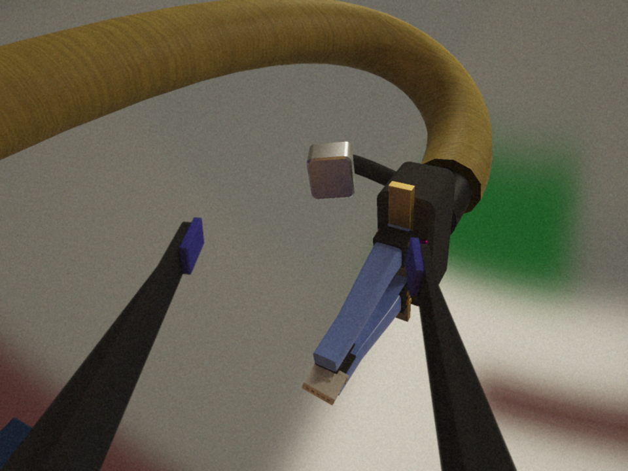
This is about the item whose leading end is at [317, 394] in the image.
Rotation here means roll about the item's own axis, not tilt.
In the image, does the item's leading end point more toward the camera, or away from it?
Toward
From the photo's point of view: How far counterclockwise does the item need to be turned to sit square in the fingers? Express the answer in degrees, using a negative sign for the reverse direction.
15.4
